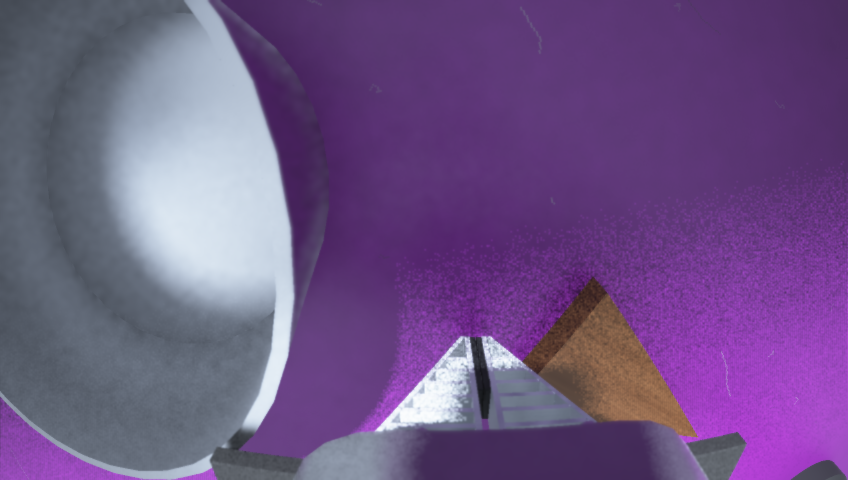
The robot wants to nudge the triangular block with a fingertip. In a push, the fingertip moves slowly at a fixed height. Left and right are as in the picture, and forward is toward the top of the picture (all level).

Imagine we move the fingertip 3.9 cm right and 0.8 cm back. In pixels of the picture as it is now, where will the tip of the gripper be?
[576, 365]

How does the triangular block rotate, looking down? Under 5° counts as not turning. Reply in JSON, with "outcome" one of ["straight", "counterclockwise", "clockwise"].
{"outcome": "straight"}

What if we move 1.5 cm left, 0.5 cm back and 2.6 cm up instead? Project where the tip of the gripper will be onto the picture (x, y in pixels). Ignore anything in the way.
[430, 407]

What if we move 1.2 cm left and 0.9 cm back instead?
[438, 372]
